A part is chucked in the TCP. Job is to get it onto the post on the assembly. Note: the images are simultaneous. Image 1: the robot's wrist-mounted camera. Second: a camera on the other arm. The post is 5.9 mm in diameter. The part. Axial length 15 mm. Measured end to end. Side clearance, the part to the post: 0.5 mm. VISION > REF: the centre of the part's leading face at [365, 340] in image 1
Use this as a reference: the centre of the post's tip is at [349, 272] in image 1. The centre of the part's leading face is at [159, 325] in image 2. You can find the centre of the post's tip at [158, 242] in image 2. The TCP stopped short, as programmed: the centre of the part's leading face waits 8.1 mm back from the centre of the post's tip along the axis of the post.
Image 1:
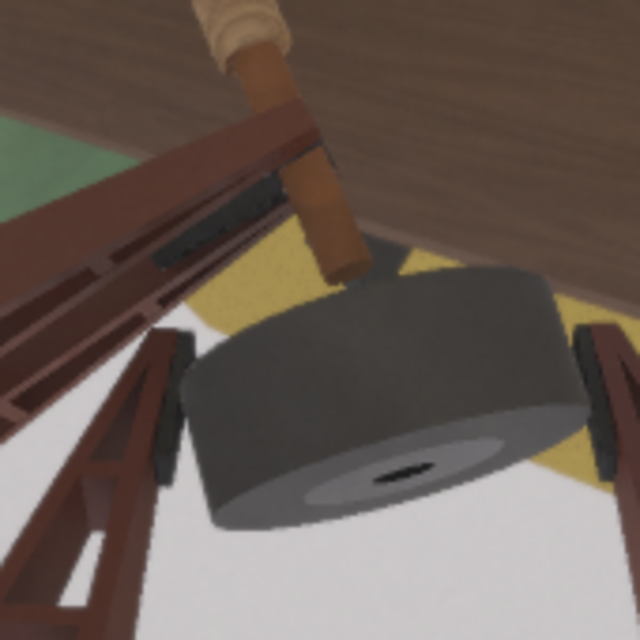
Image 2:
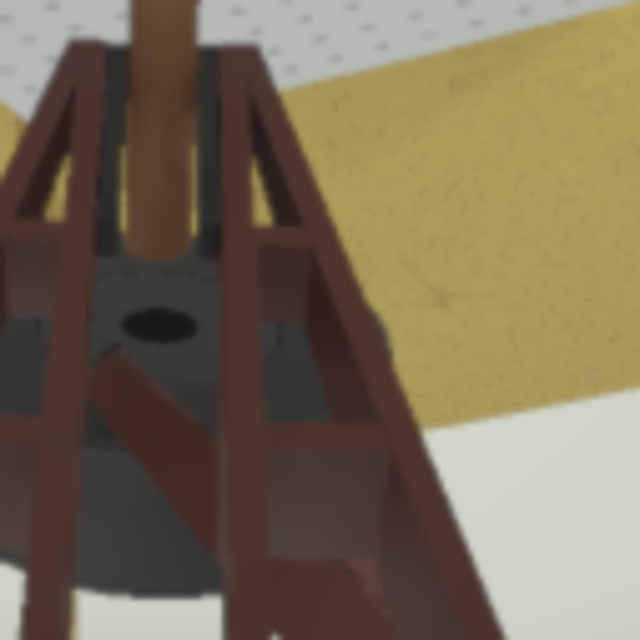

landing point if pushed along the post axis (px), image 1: [338, 276]
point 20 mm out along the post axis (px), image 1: [418, 434]
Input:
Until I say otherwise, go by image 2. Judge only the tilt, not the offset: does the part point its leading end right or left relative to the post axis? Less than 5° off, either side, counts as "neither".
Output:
neither
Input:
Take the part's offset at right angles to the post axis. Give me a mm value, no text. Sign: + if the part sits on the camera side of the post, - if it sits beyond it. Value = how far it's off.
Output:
1.3
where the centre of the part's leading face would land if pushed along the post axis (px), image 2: [161, 250]
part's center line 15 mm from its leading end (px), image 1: [403, 470]
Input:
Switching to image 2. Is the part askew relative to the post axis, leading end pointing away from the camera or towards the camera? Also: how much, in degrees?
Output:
away, 7°
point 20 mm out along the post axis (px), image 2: [152, 420]
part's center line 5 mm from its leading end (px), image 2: [157, 373]
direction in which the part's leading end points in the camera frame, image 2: [0.03, -0.96, -0.27]
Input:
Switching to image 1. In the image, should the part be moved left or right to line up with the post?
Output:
Right
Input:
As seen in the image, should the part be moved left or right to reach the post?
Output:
Right
